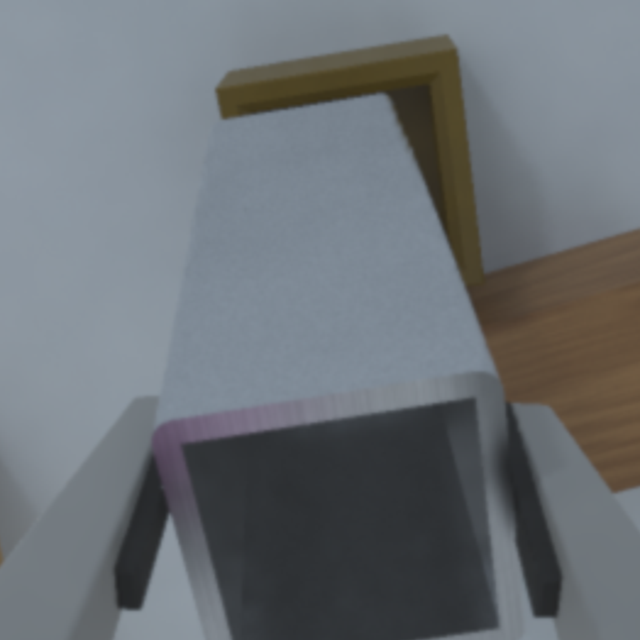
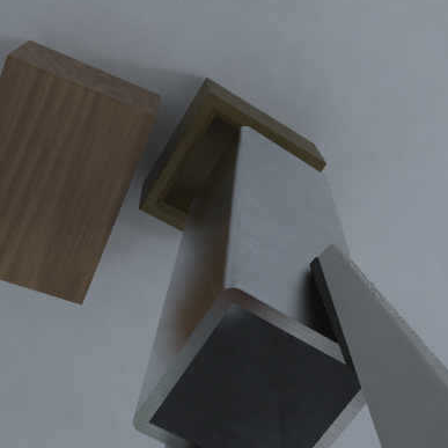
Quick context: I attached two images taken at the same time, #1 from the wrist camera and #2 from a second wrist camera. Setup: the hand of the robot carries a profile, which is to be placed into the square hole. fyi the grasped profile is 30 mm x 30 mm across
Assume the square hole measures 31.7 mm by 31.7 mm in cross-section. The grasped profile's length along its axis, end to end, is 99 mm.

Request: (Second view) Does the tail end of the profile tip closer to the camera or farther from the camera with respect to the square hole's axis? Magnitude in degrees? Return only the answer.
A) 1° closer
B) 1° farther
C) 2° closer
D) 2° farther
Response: C
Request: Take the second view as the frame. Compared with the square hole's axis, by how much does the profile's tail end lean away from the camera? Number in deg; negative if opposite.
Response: -2
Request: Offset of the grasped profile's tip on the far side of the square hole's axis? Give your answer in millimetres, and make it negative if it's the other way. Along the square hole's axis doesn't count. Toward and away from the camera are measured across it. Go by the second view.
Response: -2
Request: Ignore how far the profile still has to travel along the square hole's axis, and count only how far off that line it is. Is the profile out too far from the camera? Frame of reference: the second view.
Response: No
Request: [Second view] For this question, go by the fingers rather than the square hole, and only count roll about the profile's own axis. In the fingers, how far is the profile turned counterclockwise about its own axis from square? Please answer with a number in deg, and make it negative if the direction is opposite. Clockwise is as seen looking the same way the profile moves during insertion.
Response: 10
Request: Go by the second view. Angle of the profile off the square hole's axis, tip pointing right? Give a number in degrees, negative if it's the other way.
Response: 6
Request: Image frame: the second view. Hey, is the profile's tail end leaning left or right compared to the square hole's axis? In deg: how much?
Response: 6° left
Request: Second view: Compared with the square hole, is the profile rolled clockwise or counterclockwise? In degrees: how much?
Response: 1° clockwise
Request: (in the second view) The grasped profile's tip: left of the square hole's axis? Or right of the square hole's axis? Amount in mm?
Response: 7 mm right
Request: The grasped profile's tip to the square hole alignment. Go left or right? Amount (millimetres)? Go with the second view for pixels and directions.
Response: 7 mm left
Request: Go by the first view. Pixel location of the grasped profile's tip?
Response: (315, 198)
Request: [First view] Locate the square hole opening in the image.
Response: (354, 190)
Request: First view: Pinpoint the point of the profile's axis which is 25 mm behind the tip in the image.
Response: (320, 251)
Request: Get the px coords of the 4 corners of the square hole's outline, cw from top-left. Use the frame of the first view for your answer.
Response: (250, 115), (431, 85), (453, 261), (283, 287)
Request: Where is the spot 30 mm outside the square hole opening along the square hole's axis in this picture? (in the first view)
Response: (354, 234)
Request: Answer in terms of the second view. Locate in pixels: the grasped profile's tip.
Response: (259, 194)
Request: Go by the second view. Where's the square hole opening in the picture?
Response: (233, 186)
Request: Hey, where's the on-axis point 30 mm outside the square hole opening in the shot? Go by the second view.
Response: (241, 221)
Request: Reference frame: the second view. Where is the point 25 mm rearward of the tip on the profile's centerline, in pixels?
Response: (259, 226)
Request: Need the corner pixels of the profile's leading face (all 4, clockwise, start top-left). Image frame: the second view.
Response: (242, 122), (331, 179), (274, 259), (187, 208)
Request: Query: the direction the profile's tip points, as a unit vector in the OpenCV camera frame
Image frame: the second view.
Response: [-0.08, -0.40, 0.91]
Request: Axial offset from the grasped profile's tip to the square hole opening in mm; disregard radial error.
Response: 17 mm
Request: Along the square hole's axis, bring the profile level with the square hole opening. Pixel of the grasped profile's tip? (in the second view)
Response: (253, 176)
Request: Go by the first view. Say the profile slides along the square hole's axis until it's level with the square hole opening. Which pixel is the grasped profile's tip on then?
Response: (318, 176)
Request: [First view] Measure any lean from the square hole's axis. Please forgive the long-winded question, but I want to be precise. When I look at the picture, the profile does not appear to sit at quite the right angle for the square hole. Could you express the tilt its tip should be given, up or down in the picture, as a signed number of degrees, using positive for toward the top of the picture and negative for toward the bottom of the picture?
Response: -5°
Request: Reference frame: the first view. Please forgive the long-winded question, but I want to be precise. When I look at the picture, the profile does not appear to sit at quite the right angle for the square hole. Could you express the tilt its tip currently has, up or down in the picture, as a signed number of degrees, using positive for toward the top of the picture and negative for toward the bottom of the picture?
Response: +5°
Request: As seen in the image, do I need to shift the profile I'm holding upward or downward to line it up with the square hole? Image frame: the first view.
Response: downward
